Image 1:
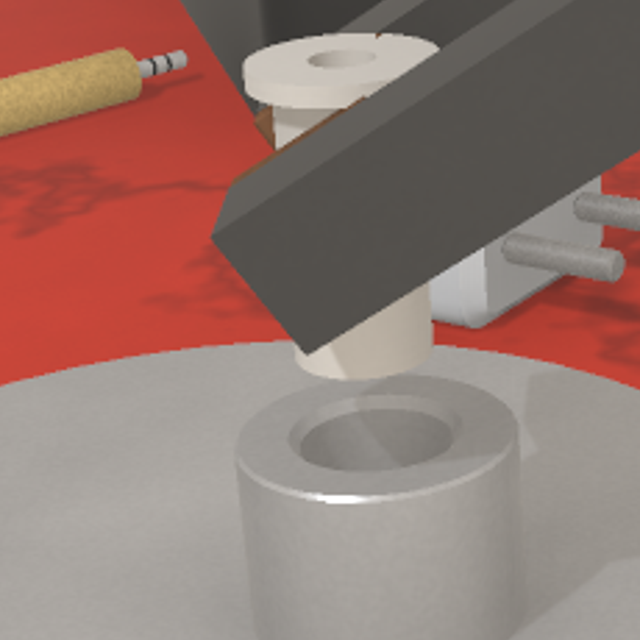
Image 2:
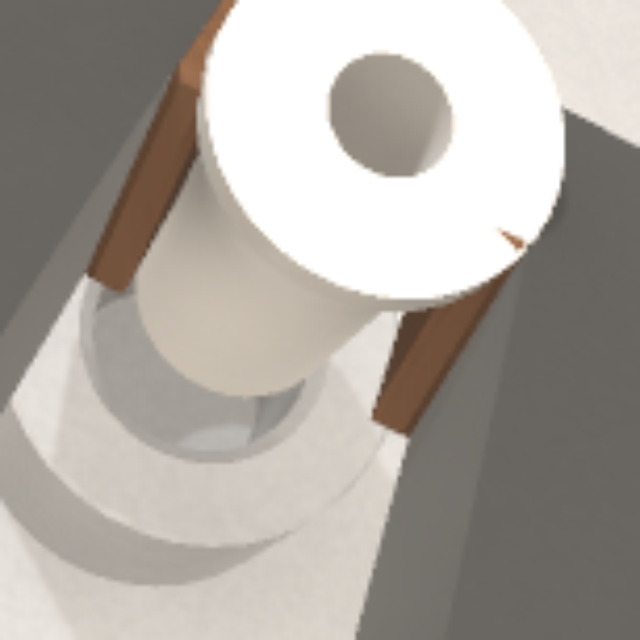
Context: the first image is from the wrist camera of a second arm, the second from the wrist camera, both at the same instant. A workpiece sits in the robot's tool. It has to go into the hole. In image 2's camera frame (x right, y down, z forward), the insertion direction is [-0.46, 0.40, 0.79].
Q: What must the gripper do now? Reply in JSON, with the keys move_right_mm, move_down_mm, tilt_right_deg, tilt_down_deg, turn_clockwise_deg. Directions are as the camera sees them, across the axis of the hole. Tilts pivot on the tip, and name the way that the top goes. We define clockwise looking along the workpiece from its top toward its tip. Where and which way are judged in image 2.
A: {"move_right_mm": -0.2, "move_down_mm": 0.5, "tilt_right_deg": 0, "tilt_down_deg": 0, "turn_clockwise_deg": 0}
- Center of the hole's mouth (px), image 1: (375, 431)
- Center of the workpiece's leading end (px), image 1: (364, 351)
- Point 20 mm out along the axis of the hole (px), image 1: (360, 234)
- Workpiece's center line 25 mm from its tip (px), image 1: (344, 93)
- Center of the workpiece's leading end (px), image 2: (240, 291)
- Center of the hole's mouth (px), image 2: (206, 335)
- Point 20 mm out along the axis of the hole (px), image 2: (289, 236)
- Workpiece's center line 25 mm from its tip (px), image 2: (369, 140)
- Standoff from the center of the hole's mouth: 8.4 mm
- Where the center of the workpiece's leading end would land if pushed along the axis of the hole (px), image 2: (209, 329)
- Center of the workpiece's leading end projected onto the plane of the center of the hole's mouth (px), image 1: (370, 431)
